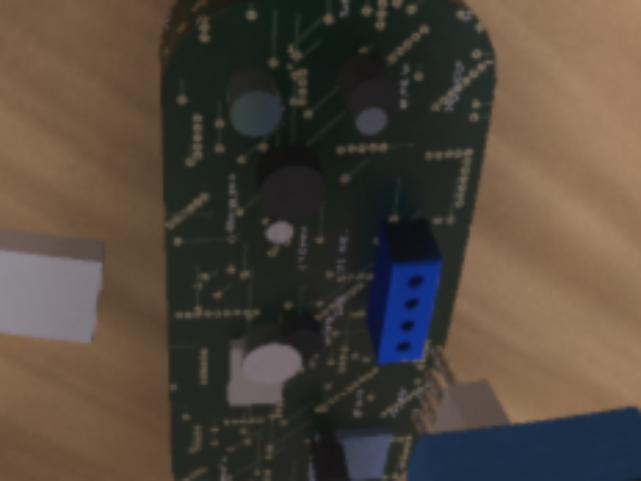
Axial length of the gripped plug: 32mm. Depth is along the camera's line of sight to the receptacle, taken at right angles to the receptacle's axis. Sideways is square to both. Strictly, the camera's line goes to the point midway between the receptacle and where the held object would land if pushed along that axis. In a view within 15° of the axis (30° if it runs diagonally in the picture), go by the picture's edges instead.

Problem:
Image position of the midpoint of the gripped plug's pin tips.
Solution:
(426, 383)
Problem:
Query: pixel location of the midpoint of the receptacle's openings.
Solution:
(410, 316)
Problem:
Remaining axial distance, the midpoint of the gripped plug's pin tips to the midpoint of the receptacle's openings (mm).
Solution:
9.9 mm
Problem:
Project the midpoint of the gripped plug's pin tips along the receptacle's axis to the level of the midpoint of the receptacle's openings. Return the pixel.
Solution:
(406, 321)
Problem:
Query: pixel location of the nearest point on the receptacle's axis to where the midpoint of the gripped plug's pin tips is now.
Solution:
(430, 377)
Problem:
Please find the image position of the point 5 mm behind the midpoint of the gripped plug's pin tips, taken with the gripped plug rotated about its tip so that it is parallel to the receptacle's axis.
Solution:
(436, 417)
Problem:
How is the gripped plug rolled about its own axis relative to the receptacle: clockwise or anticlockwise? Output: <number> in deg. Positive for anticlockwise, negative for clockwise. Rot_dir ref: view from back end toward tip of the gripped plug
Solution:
-2.4
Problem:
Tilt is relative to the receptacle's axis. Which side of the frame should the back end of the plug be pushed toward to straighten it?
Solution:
Left
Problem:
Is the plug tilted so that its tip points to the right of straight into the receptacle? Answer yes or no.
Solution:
no
